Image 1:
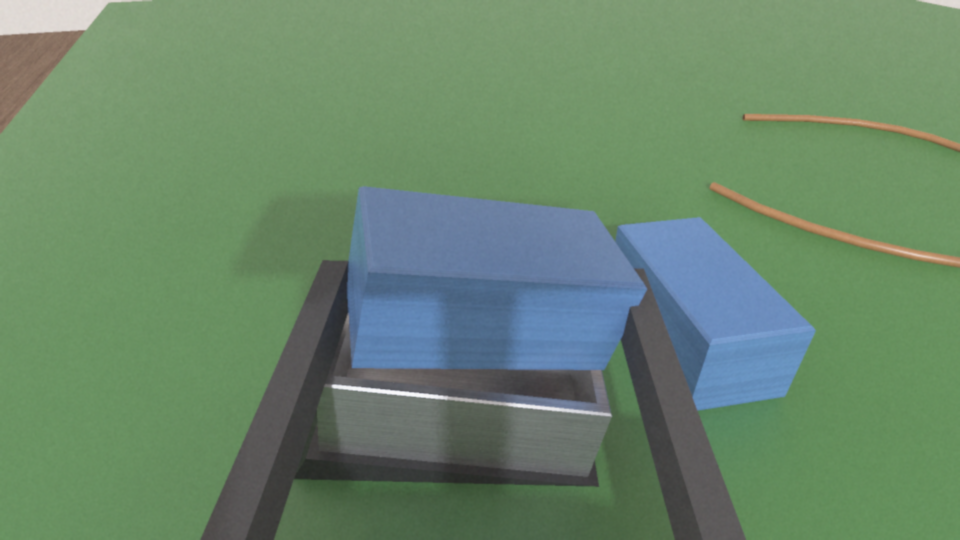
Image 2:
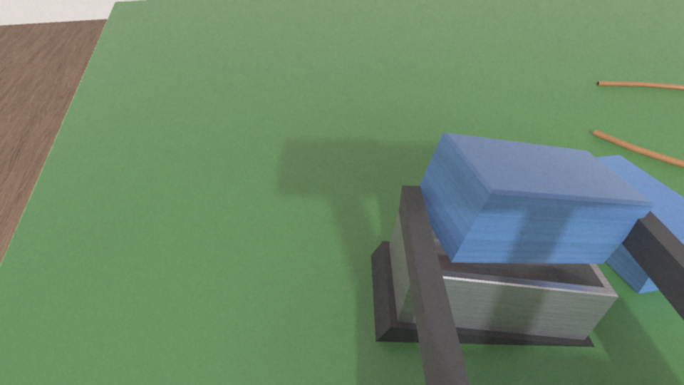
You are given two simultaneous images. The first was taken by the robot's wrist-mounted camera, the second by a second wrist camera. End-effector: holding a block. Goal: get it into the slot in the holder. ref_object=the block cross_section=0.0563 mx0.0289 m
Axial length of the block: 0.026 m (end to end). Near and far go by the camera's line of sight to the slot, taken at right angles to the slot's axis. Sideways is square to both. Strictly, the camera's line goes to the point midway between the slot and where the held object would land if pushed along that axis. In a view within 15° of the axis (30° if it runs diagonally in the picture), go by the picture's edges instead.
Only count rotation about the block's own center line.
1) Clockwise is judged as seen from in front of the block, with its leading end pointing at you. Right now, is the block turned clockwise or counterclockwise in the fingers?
Clockwise
